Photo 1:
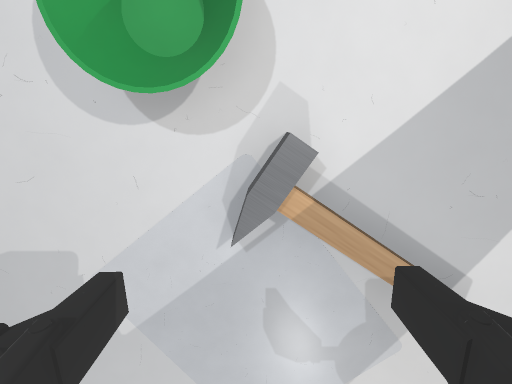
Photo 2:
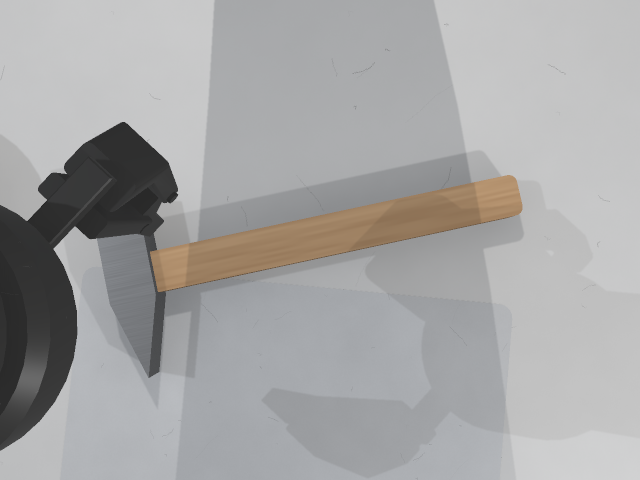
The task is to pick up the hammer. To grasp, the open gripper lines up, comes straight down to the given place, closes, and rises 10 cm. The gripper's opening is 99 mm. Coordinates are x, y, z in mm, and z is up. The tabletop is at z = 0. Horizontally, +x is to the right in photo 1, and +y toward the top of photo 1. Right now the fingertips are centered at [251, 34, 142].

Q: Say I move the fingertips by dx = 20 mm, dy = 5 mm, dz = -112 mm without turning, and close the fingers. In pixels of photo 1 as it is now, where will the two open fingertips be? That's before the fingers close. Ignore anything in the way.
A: [219, 199] and [347, 196]

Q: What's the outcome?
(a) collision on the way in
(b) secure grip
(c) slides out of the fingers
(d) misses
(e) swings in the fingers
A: d
